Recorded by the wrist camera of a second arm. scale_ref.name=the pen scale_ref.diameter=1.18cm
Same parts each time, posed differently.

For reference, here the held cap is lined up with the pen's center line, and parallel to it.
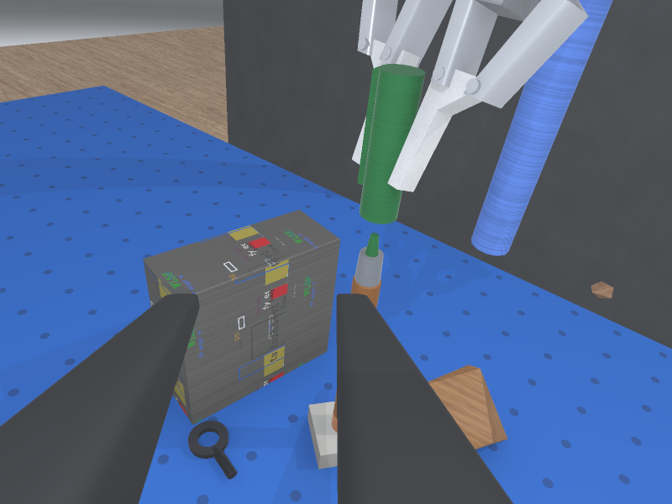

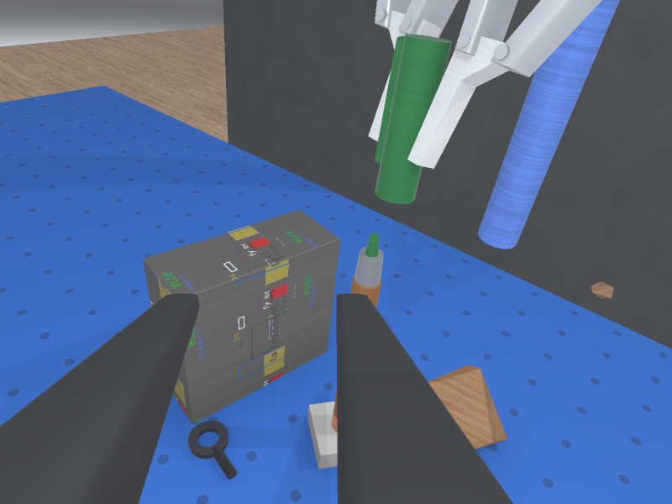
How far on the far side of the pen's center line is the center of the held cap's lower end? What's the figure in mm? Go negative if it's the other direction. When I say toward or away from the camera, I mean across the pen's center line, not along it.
-2.0

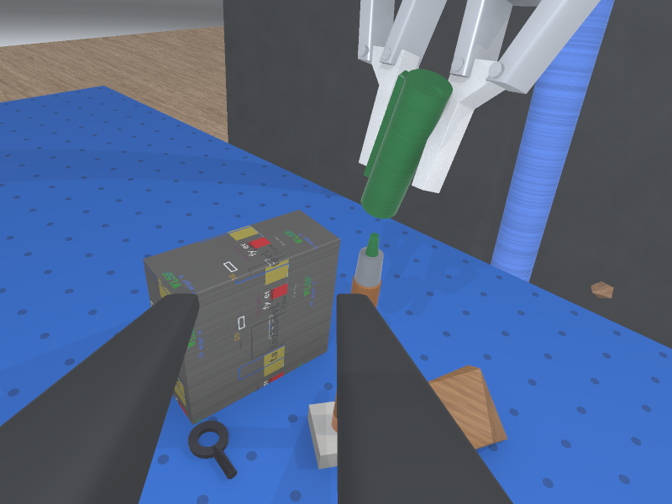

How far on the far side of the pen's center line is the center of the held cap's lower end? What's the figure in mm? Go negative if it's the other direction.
+3.9

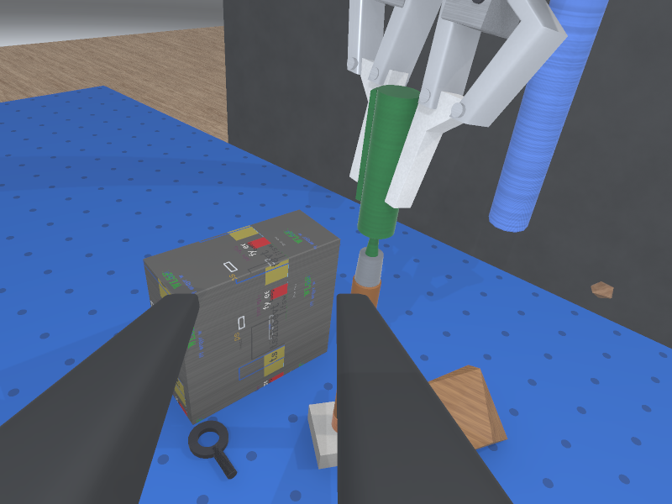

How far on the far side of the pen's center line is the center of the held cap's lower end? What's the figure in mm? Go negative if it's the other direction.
+0.3

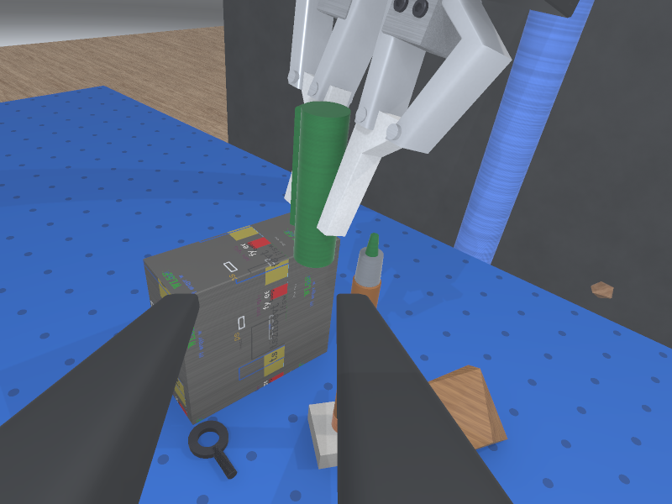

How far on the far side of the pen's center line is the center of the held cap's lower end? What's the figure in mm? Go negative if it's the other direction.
-22.3

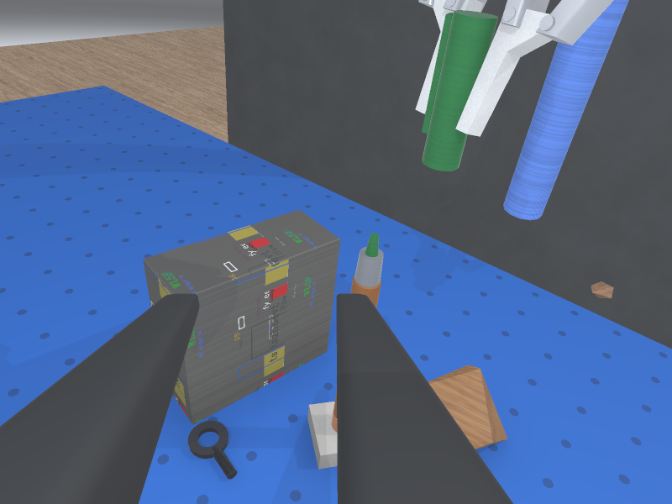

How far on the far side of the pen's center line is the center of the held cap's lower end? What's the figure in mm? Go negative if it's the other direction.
+23.0

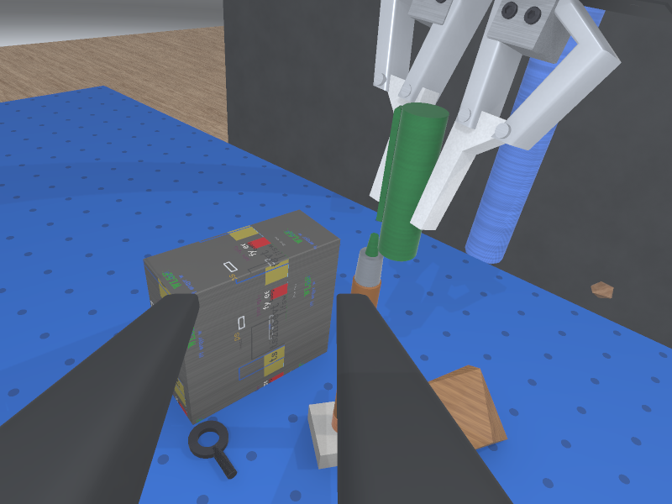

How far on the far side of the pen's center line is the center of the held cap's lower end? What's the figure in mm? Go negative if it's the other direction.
-9.7

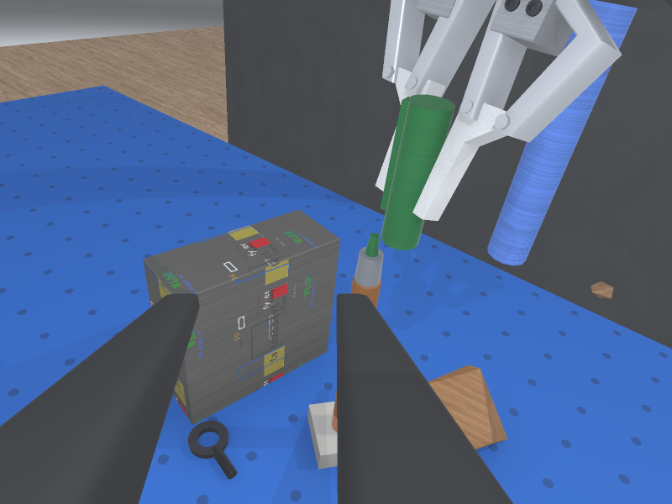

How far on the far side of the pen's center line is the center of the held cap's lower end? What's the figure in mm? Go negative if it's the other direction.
-3.5
